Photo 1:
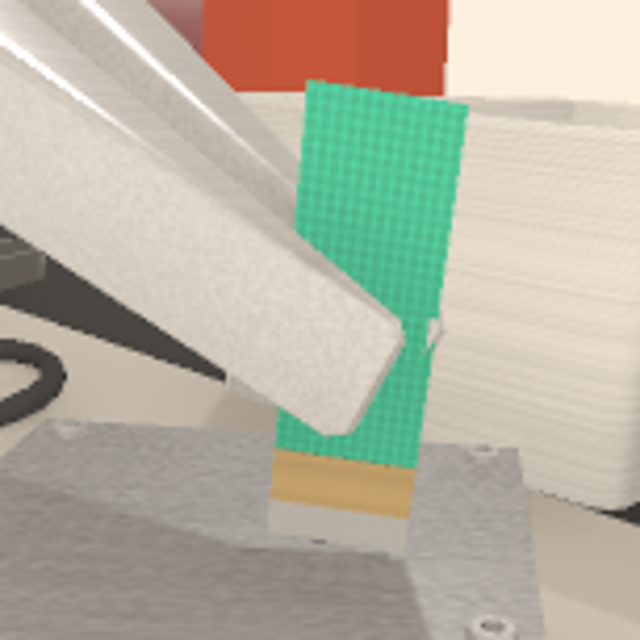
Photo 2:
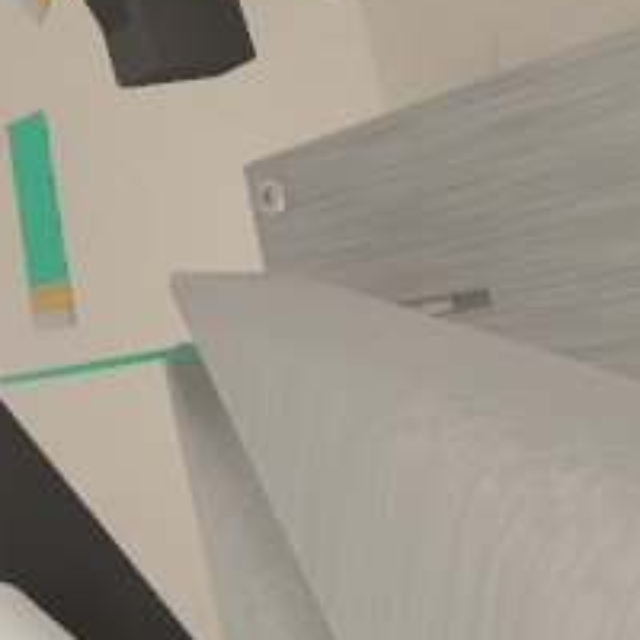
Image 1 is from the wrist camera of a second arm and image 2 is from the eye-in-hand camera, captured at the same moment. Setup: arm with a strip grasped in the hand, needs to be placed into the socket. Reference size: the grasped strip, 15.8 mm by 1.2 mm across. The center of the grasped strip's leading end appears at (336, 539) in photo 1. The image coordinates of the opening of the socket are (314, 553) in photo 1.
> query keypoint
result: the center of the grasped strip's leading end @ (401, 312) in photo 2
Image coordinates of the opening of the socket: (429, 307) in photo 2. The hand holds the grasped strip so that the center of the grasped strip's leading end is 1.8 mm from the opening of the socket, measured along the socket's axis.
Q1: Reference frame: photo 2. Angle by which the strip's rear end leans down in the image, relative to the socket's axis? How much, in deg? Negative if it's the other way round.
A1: 2
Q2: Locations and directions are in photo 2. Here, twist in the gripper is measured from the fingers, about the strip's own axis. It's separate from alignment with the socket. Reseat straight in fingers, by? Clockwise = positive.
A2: +27°
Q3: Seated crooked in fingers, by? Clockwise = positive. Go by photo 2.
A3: -27°
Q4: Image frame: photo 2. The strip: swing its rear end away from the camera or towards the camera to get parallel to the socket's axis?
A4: Towards
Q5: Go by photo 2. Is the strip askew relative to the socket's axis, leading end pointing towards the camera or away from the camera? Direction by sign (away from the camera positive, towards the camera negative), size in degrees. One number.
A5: -5
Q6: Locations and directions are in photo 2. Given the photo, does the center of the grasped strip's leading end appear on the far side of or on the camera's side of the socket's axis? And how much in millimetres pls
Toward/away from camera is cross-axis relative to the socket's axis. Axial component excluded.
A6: 2 mm to the far side
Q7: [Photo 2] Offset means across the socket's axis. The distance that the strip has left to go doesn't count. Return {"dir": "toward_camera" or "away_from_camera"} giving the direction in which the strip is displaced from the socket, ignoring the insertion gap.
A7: {"dir": "away_from_camera"}
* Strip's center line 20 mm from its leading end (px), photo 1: (356, 370)
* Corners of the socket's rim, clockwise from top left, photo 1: (244, 545), (386, 554), (385, 560), (241, 551)
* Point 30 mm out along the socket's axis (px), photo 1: (317, 290)
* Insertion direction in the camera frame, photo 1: [-0.06, 0.91, 0.41]
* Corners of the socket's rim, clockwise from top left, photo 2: (373, 309), (486, 289), (490, 306), (377, 324)
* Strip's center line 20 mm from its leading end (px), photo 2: (259, 337)
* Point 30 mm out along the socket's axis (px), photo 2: (223, 335)
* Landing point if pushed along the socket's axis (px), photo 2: (412, 310)
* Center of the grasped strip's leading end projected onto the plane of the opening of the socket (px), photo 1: (335, 554)
